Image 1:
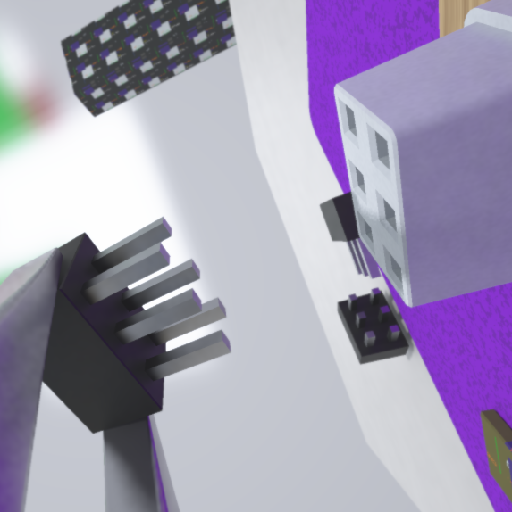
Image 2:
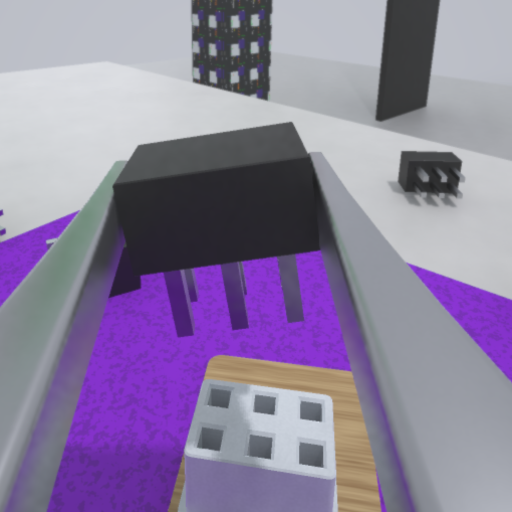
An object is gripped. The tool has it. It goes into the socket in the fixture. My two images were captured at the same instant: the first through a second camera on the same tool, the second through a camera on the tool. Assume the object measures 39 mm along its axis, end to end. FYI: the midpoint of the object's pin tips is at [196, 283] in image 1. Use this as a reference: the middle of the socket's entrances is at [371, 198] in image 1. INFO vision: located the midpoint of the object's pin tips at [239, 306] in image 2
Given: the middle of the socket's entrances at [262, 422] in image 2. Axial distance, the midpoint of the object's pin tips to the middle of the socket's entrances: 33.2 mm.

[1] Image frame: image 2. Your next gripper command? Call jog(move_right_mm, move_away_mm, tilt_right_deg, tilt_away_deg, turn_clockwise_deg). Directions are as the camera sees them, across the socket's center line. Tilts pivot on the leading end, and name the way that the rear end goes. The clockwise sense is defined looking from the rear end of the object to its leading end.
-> jog(6.0, -0.5, 9, -1, 9)
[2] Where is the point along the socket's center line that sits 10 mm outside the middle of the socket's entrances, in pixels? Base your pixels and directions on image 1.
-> [309, 219]
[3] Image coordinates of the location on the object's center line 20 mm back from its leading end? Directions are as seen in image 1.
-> [118, 319]
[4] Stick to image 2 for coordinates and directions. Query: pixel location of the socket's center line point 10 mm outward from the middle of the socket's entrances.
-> [263, 390]
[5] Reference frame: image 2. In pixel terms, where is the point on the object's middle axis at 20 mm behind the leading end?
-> [226, 228]
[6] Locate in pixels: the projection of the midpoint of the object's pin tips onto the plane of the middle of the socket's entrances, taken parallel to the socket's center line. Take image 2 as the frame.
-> [238, 419]
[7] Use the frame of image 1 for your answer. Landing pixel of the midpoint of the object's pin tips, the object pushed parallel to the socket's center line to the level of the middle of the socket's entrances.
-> [375, 225]
